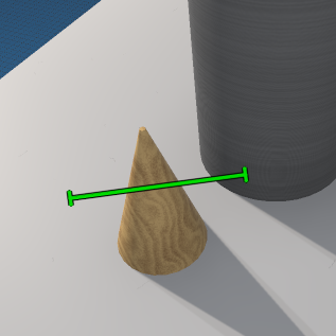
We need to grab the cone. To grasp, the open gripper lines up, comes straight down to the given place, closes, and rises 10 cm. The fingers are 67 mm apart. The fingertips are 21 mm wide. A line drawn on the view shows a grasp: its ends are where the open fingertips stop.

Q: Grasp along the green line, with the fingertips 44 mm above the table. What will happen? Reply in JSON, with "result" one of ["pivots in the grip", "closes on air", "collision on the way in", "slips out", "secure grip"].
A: {"result": "secure grip"}
